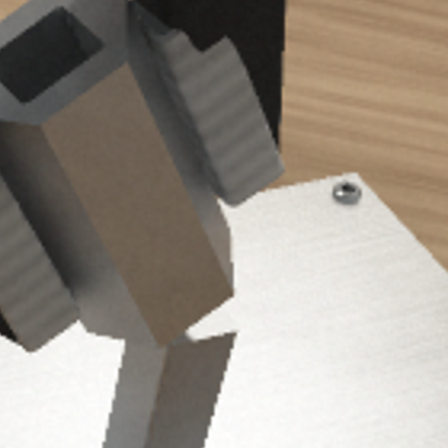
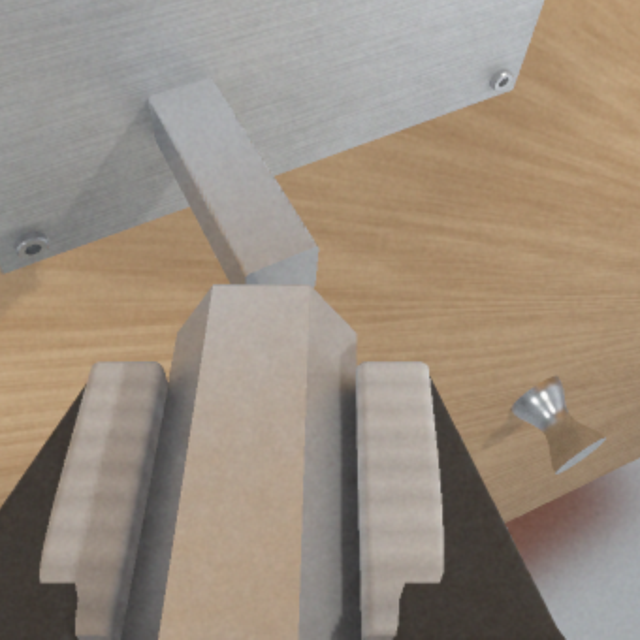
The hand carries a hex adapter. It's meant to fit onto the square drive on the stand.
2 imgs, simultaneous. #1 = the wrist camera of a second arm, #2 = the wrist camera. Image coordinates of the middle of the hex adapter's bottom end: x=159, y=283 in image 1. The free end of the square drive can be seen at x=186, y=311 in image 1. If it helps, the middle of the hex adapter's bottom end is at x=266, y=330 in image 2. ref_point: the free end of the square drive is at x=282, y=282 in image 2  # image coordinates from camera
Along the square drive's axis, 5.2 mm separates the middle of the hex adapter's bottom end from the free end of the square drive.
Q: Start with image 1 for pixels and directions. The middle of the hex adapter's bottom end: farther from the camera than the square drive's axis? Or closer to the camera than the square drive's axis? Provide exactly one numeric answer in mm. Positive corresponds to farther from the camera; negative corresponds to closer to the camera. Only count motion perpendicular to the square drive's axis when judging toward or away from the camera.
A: -2

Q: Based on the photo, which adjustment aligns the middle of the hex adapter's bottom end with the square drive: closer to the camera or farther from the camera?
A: farther

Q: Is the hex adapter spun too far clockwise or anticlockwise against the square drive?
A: anticlockwise

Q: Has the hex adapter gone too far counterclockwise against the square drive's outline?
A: Yes

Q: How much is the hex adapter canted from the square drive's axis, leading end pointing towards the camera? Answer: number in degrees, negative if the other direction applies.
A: -14

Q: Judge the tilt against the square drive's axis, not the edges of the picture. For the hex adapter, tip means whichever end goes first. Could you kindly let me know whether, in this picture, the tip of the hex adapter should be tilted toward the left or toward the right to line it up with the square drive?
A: The tip should be tilted toward the left.

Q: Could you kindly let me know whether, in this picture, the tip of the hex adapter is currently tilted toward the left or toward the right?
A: The tip is tilted toward the right.
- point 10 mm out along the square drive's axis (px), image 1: x=203, y=245
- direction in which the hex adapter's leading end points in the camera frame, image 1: [0.42, 0.54, 0.73]
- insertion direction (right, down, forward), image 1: [-0.08, 0.67, 0.74]
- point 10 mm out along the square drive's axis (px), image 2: x=321, y=350
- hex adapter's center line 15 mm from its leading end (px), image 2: x=256, y=460
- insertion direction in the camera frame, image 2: [-0.48, -0.68, 0.55]
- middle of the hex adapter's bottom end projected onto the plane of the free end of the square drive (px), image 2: x=247, y=294
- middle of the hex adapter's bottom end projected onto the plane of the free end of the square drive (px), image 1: x=151, y=317

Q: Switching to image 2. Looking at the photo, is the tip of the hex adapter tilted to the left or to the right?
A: To the right.

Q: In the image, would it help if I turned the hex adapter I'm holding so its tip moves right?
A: No

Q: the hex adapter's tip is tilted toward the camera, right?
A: no
